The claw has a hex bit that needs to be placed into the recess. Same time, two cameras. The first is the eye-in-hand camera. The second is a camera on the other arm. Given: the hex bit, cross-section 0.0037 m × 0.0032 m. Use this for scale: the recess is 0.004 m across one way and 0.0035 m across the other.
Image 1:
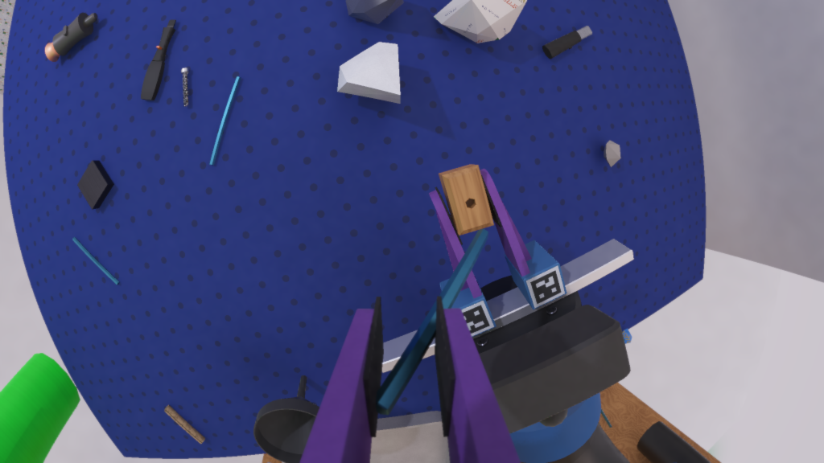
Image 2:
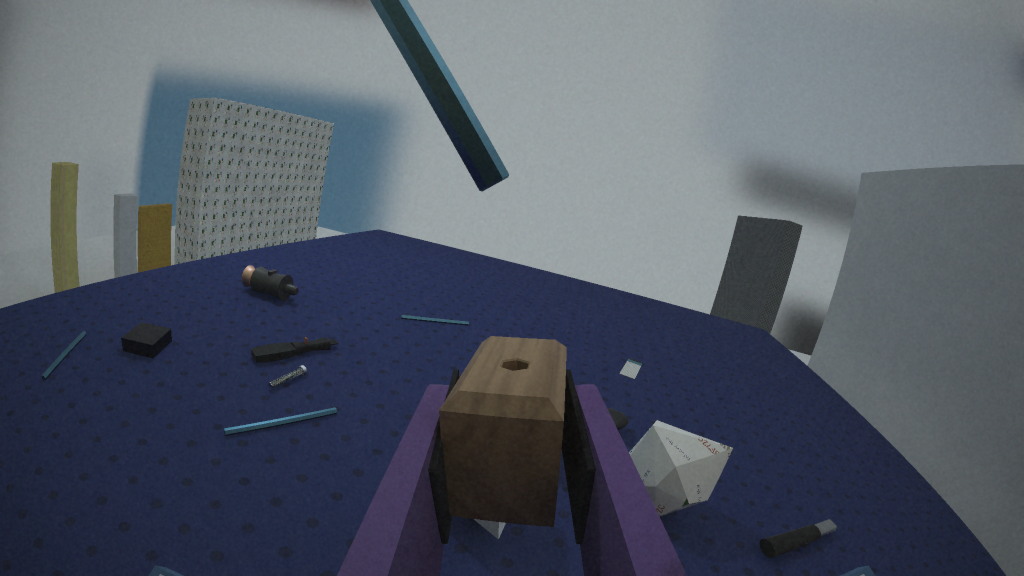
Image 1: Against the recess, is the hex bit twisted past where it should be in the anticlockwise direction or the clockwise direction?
clockwise

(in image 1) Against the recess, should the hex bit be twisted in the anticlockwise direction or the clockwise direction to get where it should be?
anticlockwise

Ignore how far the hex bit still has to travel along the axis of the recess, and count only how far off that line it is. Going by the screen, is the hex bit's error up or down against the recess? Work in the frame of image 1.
The error is down on the screen.

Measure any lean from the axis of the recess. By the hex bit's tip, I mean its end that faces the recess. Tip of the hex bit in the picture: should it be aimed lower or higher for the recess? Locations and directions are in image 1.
lower

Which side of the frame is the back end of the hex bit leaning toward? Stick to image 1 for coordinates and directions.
Left
